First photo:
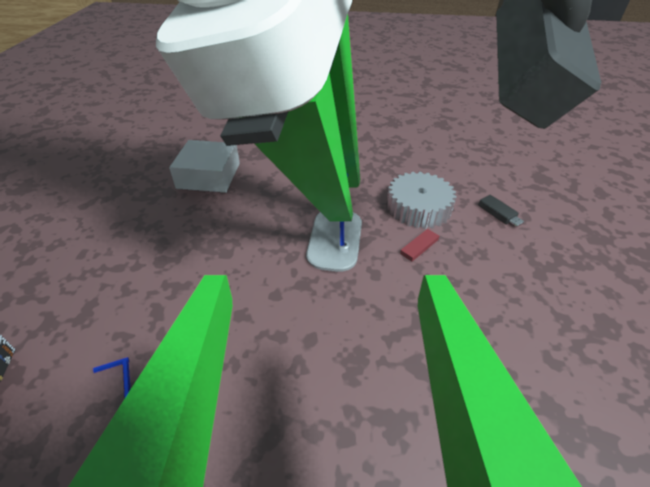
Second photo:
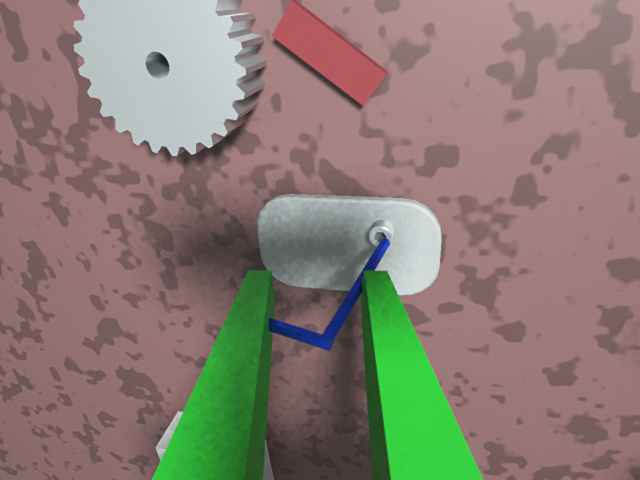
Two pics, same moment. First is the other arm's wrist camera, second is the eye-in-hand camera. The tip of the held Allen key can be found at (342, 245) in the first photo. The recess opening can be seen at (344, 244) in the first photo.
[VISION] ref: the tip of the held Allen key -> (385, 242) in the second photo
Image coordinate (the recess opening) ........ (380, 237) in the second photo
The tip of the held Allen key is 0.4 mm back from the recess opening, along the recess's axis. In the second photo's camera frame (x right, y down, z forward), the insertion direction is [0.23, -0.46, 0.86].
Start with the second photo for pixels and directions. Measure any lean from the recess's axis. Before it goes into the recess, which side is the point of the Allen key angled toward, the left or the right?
It's angled toward the right.
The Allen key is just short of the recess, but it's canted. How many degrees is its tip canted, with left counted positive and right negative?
-11°
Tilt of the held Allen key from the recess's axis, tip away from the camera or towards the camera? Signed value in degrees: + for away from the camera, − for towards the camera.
-6
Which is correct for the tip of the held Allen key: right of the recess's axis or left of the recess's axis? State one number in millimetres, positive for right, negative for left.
1.8
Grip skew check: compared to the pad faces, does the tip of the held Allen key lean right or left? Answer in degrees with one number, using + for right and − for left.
25
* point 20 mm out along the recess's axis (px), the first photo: (345, 220)
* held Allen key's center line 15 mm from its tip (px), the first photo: (342, 224)
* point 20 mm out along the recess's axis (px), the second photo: (371, 274)
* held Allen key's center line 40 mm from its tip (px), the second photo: (330, 332)
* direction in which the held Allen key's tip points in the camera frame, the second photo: [0.42, -0.50, 0.76]
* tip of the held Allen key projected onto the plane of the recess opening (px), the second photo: (385, 241)
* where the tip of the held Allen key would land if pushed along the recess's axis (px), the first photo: (342, 245)
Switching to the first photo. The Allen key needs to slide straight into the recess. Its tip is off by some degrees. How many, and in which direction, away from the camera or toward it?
12 degrees, toward the camera.
